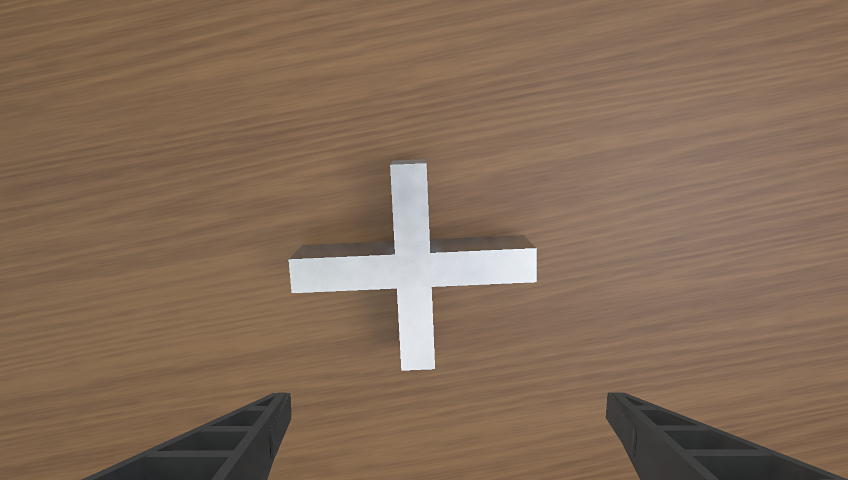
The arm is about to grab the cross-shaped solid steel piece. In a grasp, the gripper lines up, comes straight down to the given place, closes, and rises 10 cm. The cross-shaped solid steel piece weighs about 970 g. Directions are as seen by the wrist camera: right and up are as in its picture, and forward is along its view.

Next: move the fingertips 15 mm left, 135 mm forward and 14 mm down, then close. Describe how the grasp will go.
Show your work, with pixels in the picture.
Open fingertips: (322, 357) and (495, 357)
Their height above the table: 24 mm
Way in: clear.
The fingers overlap it by 10 mm from their tips.
Width at the pads: 17 mm
Once gripped, the pads press on it head-on.
Weight: about 970 g
Center of mass: (413, 262), 51 mm horizontally from the middle of where it's gripped
That's more twist than the pads can resist.
Answer: It swings in the fingers, since they grip too far from its center of mass.

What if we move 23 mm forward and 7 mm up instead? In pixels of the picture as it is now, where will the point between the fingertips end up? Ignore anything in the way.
(446, 363)

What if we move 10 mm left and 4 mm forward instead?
(415, 401)

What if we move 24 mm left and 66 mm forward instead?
(384, 357)
